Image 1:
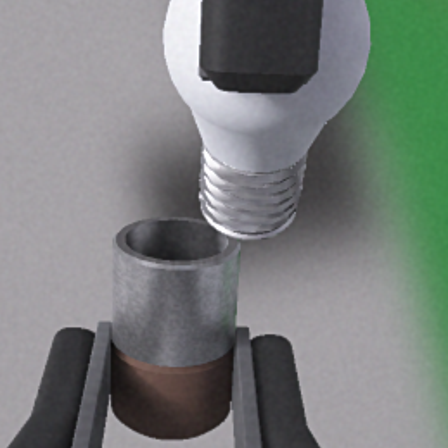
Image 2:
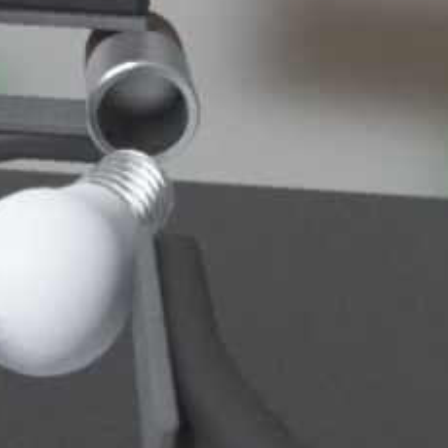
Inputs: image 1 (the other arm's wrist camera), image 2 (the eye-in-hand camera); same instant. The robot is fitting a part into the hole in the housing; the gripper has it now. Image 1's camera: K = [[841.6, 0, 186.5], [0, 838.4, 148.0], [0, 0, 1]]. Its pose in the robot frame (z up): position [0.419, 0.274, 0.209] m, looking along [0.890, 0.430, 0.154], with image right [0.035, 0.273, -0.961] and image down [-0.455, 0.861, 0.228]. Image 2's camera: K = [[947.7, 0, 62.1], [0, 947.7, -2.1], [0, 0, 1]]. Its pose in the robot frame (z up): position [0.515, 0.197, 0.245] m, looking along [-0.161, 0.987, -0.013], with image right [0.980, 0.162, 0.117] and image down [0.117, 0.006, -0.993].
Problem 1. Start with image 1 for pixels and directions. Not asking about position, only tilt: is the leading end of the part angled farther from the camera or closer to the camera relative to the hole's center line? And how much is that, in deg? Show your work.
If it were straight, the part would be seen about 69° from end-on
It's seen about 42° from end-on
Its rear end leans 69 - 42 = 27° closer to the camera, so its leading end points farther from the camera
=> Farther, 27 degrees

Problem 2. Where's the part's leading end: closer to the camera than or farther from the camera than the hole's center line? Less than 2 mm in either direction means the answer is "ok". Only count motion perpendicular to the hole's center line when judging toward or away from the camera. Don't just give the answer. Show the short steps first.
Image 1: leading end at [248, 205], hole at [176, 239]
Image 2: leading end at [135, 188], hole at [143, 115]
Let g be the gap along the axis, d the offset away from image 1's camera, and s the offset to the right in image 1
s ≈ 8.5 mm
In image 1 it looks 4.4 mm out along the axis: 0.92 g + 0.39 d - 0.02 s = 4.4
In image 2 it looks -2.6 mm across the axis (right is positive): 0.97 d - 0.25 s = -2.6
Solving: g = 5.2 mm, d = -0.5 mm
=> ok

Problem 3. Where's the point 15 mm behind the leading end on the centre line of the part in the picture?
[258, 113]

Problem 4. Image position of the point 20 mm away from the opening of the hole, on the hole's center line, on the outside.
[182, 80]

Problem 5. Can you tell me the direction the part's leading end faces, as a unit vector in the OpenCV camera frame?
[-0.02, 0.71, 0.70]

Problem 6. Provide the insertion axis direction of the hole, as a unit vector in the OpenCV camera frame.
[-0.04, 0.96, 0.29]

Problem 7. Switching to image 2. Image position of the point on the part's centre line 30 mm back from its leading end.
[21, 302]

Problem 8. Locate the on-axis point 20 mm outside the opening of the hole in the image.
[154, 188]

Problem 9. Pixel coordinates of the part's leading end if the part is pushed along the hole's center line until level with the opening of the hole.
[133, 169]

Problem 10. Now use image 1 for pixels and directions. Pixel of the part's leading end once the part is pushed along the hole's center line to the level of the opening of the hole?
[245, 244]
